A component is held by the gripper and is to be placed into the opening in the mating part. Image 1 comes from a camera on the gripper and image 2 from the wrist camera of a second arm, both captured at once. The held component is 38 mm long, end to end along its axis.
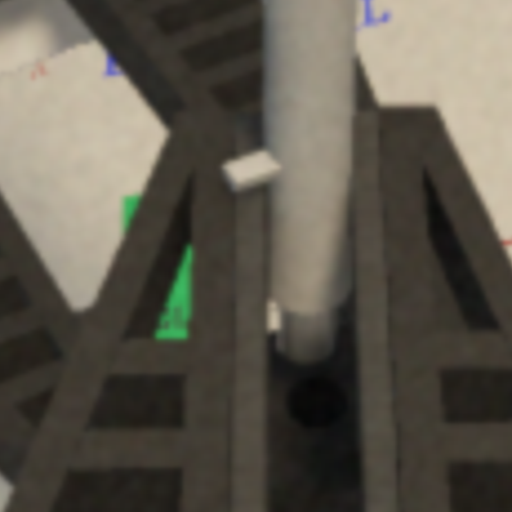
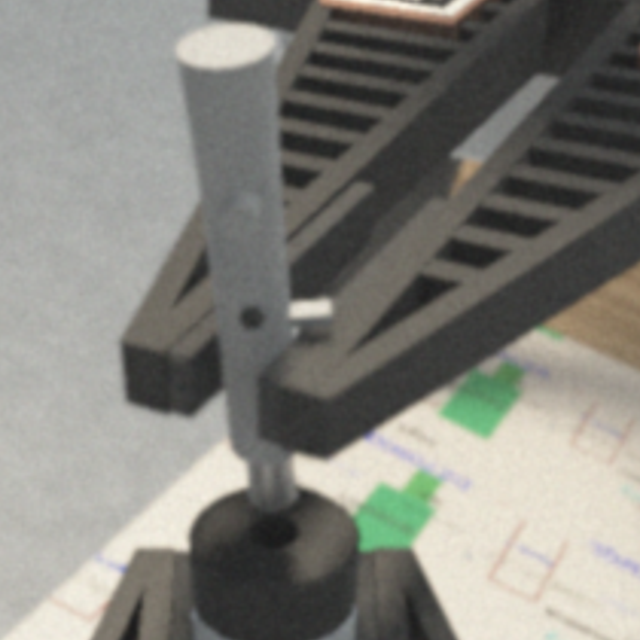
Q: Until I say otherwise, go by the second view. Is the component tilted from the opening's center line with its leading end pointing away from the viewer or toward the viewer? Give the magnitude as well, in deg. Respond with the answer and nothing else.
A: 5 degrees away

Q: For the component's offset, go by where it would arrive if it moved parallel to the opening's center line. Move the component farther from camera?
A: Yes

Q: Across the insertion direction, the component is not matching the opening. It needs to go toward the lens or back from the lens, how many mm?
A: Back from the lens, 1.6 mm.

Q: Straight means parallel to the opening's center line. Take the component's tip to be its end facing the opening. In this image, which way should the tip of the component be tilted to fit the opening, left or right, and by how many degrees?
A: Left, 5 degrees

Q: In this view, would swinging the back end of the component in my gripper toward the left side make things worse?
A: Yes
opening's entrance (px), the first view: (316, 402)
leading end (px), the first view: (306, 343)
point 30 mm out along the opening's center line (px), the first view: (310, 109)
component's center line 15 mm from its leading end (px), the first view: (308, 182)
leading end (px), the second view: (273, 496)
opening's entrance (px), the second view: (274, 532)
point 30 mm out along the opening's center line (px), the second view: (274, 202)
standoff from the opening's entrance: 5.1 mm
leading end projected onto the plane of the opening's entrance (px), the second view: (273, 543)
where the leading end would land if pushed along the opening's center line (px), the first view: (307, 386)
